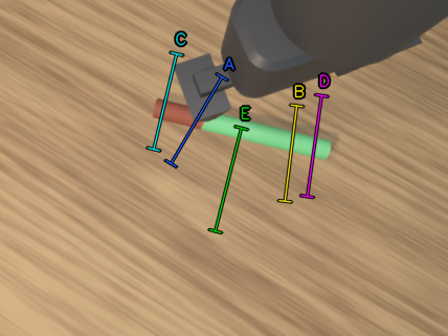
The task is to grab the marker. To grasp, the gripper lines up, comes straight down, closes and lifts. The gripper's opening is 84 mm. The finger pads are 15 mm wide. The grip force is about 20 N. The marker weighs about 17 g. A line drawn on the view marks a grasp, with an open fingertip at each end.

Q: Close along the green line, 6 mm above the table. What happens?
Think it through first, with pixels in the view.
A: Open fingertips: (215, 231) and (241, 128)
Way in: a finger hits the marker at (251, 127).
Answer: A finger hits the marker on the way in.
